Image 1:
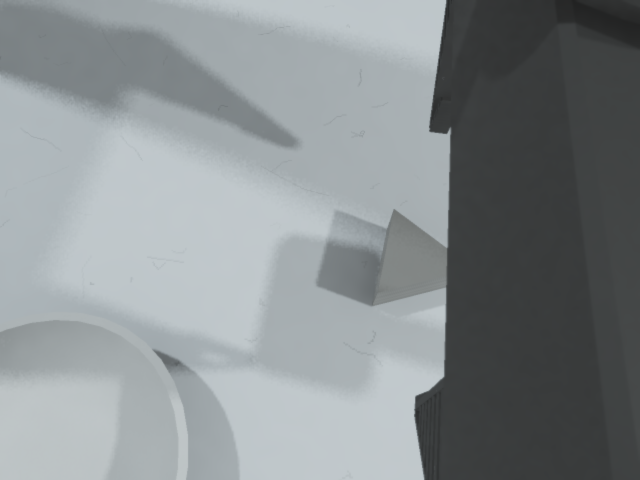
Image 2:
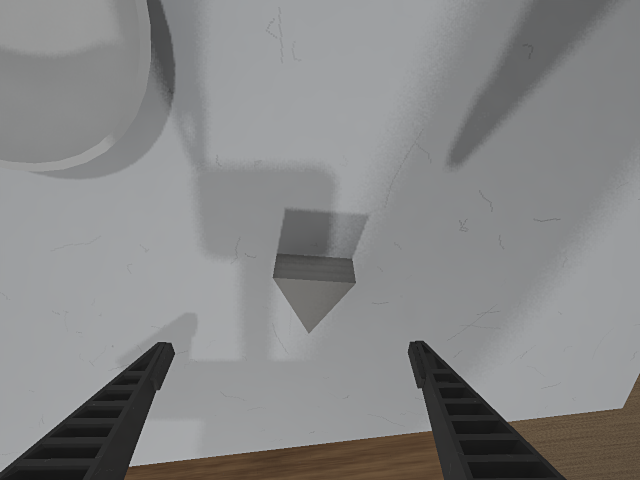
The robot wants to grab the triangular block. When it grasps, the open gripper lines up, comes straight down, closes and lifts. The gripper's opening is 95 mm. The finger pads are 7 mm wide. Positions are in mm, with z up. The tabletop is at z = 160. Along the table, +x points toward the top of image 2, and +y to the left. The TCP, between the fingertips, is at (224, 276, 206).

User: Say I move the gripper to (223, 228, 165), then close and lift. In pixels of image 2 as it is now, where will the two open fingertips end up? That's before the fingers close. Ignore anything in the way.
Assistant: (298, 283) and (485, 282)

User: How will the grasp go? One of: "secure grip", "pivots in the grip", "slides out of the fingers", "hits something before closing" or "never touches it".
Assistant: hits something before closing

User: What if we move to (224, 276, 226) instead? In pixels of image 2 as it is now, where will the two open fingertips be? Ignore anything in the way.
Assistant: (154, 393) and (421, 391)

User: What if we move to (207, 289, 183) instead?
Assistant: (172, 333) and (367, 332)

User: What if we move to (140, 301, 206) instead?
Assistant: (164, 451) and (341, 450)

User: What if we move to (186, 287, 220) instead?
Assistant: (158, 432) and (379, 430)

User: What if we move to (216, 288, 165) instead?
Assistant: (183, 293) and (366, 293)

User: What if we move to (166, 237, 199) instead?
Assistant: (280, 411) and (464, 409)
